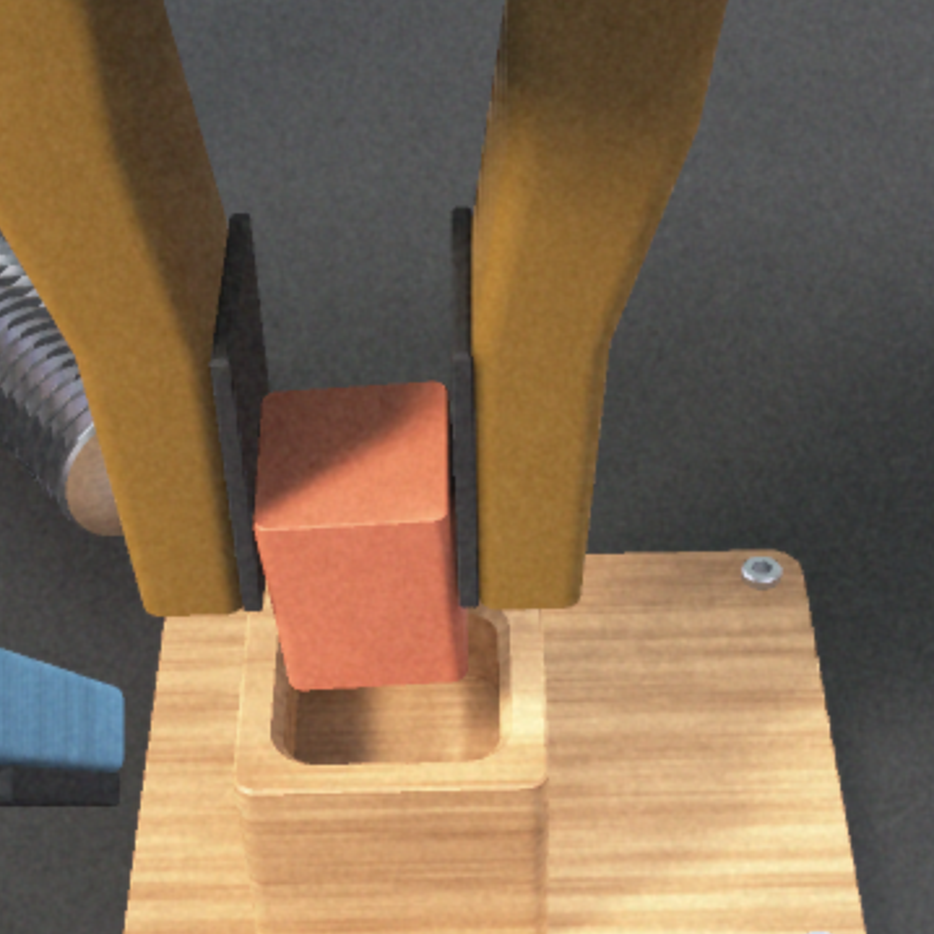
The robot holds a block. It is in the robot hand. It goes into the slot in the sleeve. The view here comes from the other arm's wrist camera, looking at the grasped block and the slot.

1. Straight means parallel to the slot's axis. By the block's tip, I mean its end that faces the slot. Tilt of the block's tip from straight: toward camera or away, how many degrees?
Away, 7.2°
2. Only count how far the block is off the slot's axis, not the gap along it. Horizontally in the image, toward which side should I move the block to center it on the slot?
The right.
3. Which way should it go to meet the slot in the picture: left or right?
Right
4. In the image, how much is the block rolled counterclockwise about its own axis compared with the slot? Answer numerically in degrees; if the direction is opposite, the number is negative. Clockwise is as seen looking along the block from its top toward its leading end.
-0.4
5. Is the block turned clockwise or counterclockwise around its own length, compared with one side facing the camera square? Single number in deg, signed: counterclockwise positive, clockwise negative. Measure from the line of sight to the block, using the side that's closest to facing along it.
-8.2
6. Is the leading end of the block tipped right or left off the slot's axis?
right
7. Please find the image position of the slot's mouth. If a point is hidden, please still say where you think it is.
[392, 678]
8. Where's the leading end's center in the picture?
[379, 618]
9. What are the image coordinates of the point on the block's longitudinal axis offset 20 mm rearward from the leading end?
[356, 479]
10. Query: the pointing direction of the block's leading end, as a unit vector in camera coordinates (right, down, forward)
[0.09, 0.56, 0.82]
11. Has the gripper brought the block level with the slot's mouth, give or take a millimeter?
no
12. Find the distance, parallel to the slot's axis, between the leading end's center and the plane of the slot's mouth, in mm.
8.8 mm
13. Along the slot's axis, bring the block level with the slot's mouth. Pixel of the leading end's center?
[384, 681]
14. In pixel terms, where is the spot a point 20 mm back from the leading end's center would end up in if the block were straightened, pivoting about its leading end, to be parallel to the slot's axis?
[368, 460]
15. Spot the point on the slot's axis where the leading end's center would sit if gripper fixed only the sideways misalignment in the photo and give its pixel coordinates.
[388, 615]
